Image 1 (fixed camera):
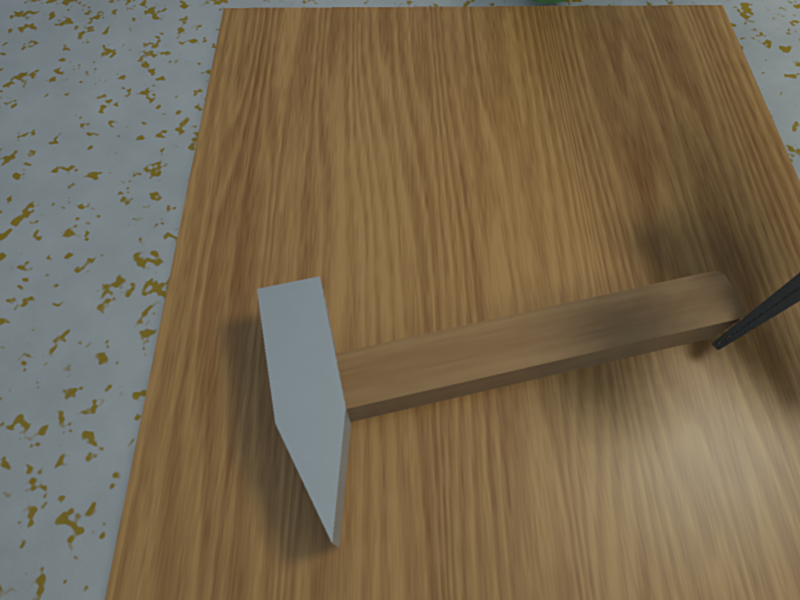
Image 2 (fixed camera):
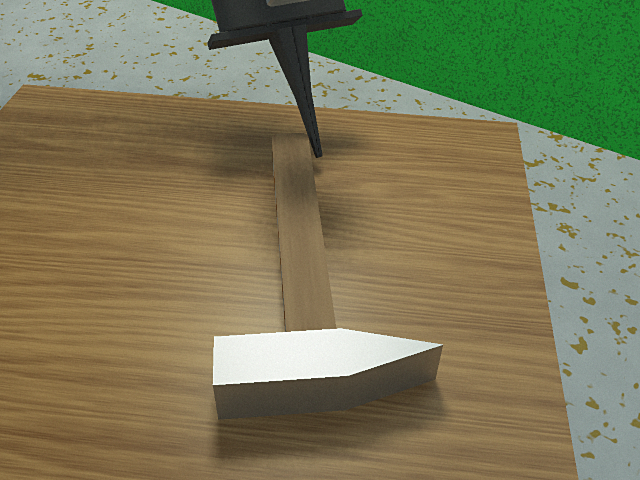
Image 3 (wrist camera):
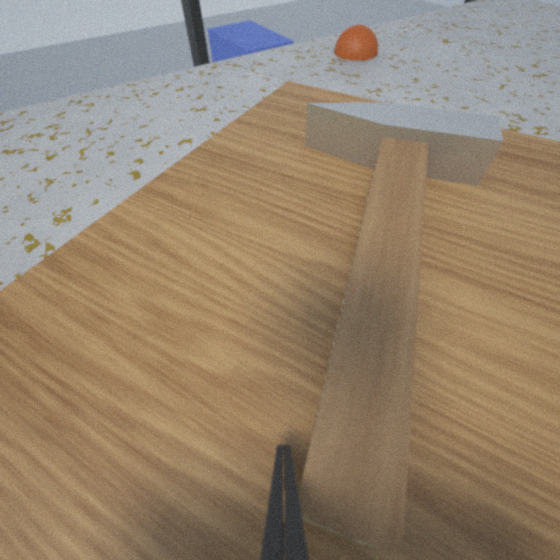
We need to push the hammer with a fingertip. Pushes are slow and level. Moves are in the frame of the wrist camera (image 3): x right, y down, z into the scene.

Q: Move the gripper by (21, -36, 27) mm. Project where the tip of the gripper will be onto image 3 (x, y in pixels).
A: (332, 332)

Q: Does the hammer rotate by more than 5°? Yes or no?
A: No

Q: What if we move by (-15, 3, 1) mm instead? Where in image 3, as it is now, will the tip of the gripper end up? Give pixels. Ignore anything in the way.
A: (241, 457)
